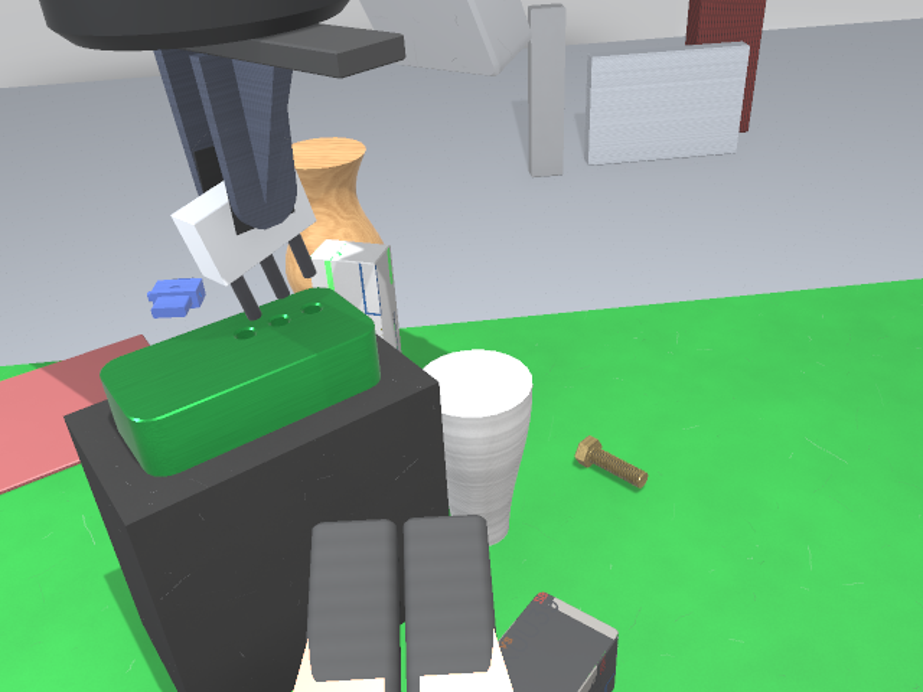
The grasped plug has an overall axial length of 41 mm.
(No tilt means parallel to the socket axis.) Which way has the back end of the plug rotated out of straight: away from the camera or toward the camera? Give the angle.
Toward the camera, 4°
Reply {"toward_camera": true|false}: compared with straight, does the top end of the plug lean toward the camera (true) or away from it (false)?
{"toward_camera": true}
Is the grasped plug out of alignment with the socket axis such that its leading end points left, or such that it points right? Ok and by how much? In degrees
right, 12°
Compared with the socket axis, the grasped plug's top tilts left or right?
left
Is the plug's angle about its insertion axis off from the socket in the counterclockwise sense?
Yes.
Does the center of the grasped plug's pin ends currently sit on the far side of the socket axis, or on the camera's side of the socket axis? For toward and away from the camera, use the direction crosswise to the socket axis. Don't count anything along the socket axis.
far side
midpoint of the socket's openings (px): (279, 320)
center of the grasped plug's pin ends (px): (283, 294)
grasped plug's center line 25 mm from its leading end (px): (253, 231)
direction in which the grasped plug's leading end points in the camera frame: [0.24, 0.74, 0.63]
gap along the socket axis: 0.0065 m
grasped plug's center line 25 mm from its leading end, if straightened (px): (270, 224)
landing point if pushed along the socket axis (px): (286, 311)
